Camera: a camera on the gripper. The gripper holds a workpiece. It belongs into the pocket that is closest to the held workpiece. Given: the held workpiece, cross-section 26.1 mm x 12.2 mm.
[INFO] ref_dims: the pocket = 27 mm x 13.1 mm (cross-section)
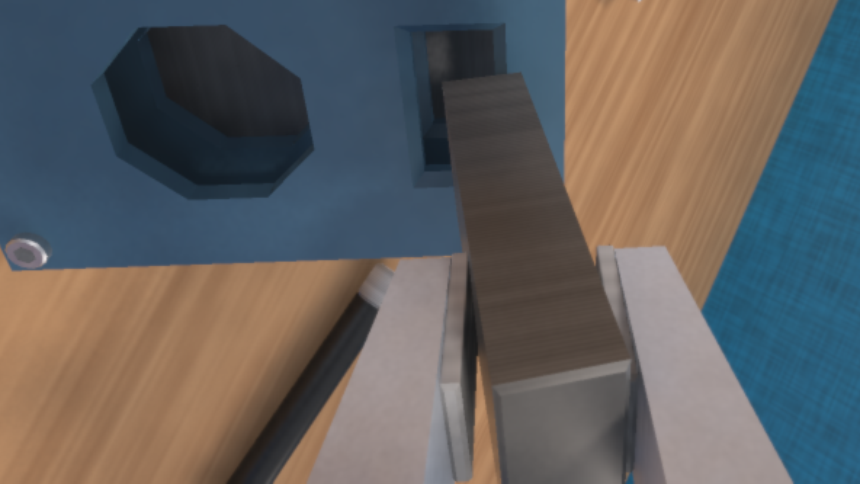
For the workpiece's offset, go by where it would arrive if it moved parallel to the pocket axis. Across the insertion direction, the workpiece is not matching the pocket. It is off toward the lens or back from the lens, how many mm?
Back from the lens, 4 mm.

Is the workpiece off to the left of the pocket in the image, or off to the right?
It's off to the right.

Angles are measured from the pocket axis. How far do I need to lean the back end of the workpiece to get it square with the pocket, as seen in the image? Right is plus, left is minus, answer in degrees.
-9°

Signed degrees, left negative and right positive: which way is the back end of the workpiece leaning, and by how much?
+9°
